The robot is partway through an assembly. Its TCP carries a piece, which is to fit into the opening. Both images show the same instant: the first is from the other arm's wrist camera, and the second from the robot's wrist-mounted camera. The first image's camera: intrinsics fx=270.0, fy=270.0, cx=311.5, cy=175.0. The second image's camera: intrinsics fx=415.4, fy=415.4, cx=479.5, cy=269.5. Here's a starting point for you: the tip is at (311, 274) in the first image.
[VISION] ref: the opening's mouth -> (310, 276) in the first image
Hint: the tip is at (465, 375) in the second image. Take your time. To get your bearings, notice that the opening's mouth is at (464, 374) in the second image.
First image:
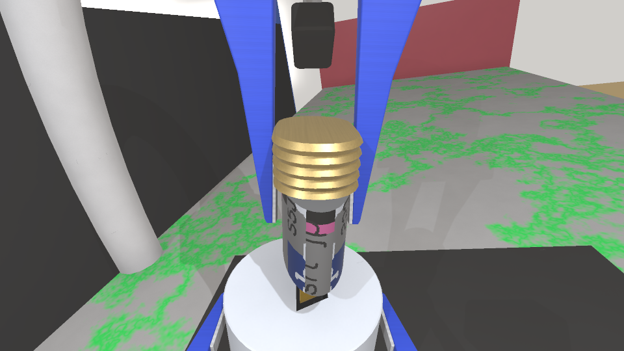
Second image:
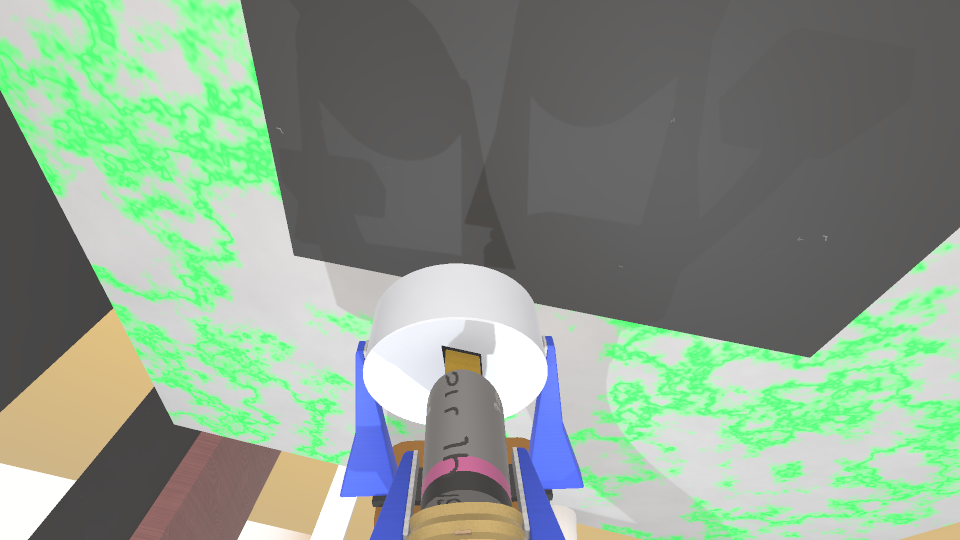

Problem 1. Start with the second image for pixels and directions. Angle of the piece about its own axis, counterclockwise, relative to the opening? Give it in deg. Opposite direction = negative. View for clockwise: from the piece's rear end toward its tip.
0

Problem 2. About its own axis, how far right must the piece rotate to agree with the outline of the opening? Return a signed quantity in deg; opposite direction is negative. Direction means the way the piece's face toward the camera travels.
0

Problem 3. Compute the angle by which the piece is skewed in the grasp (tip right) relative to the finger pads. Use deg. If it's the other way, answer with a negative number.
0

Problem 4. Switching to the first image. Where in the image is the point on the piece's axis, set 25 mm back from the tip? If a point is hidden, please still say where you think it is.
(312, 227)

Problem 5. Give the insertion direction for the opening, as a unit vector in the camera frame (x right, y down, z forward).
[-0.02, 0.91, 0.42]

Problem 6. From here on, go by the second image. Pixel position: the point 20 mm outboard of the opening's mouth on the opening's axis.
(465, 428)

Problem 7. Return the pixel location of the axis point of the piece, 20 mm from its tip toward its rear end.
(466, 428)

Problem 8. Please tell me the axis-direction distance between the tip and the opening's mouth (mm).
0.6

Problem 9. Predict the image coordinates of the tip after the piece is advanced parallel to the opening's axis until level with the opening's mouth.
(465, 373)

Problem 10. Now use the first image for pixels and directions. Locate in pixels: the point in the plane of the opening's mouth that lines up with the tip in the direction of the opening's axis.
(311, 275)

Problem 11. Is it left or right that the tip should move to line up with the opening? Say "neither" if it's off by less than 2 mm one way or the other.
neither

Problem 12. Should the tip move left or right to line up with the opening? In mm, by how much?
0.3 mm left
